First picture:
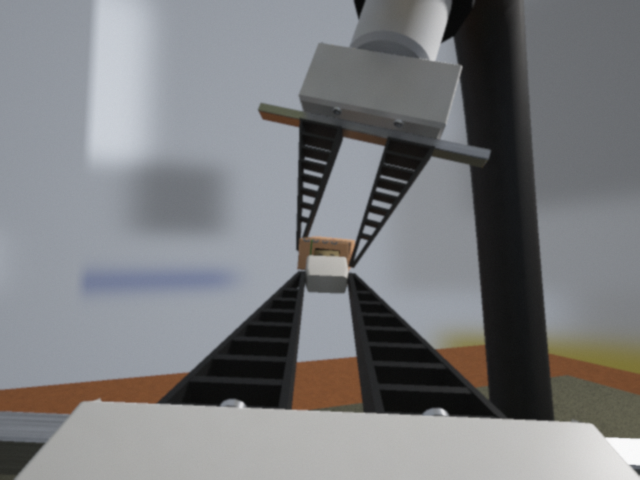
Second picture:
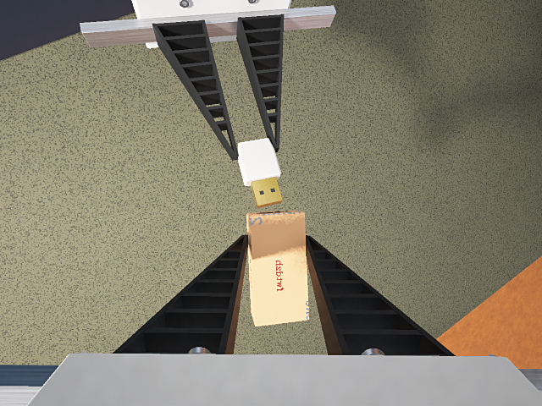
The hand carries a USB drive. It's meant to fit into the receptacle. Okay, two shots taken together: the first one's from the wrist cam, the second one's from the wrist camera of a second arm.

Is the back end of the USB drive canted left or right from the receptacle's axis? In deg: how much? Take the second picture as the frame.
13° left
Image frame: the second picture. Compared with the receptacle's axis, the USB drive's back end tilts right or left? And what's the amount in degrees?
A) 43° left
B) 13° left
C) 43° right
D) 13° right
B
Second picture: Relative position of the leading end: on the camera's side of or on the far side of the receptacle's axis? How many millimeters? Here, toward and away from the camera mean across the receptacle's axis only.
0.0 mm
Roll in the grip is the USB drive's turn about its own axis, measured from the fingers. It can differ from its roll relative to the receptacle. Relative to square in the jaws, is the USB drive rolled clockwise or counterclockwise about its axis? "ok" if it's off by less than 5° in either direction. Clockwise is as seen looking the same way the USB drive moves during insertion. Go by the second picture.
ok
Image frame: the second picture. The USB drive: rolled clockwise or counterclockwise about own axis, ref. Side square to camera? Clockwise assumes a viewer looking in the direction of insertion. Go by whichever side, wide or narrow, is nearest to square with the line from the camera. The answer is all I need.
counterclockwise
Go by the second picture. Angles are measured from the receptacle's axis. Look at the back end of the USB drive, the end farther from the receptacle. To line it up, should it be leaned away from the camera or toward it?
Toward it
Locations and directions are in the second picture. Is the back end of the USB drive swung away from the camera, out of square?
Yes
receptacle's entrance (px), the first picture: (327, 254)
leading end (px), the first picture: (326, 254)
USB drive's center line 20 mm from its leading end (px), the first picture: (326, 272)
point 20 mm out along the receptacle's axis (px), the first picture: (320, 257)
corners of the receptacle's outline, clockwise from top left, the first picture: (315, 247), (340, 250), (339, 260), (314, 257)
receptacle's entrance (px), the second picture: (270, 212)
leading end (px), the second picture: (269, 204)
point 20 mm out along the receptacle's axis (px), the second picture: (268, 168)
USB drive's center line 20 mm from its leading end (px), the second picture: (258, 164)
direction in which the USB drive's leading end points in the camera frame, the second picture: [0.26, 0.94, -0.22]
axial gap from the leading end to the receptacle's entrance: 3.7 mm
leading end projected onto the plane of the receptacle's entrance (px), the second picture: (270, 212)
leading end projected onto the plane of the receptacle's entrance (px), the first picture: (327, 254)
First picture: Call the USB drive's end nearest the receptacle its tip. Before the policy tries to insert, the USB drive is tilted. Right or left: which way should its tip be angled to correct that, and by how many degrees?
Right, 8 degrees
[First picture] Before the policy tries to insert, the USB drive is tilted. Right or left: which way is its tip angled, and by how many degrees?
Left, 8 degrees
